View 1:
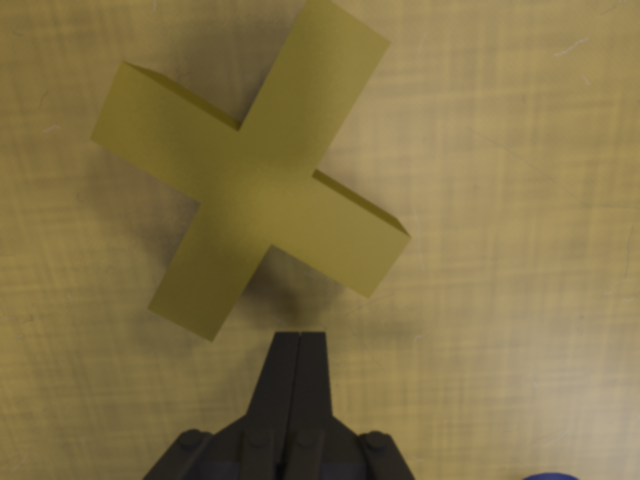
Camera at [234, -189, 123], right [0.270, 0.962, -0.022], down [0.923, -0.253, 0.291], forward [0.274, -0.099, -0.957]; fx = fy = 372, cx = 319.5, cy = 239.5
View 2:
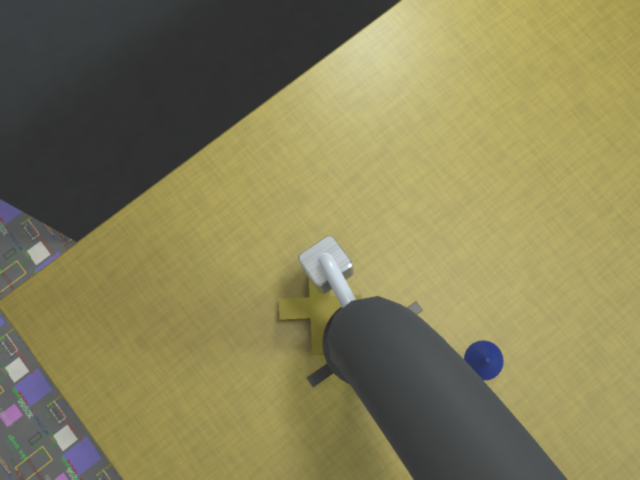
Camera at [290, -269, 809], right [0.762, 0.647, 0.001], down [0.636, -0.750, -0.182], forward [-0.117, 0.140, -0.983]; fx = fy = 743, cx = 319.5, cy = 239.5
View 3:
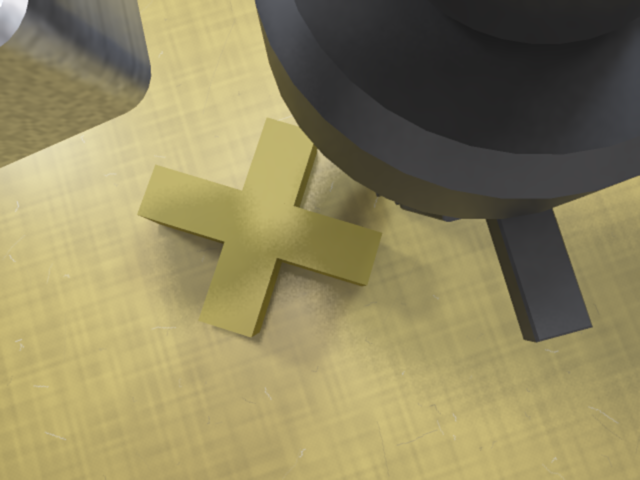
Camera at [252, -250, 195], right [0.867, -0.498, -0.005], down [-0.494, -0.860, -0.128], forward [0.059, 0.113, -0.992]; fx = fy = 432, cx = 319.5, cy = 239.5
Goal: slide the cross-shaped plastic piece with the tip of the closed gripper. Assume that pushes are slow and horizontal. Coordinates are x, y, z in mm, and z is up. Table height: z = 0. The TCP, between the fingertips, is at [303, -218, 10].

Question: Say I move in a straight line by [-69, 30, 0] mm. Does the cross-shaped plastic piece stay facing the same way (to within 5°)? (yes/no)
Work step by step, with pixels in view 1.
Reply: The push goes from [300, 349] to [333, 128].
In view 1, it goes mostly up.
The center of mass is at [262, 183].
The push's line passes right of the center of mass.
Pushing up, right of the center of mass, turns it counterclockwise.
Answer: no

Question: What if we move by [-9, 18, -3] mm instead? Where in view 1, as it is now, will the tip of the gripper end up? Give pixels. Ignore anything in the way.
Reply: [342, 312]
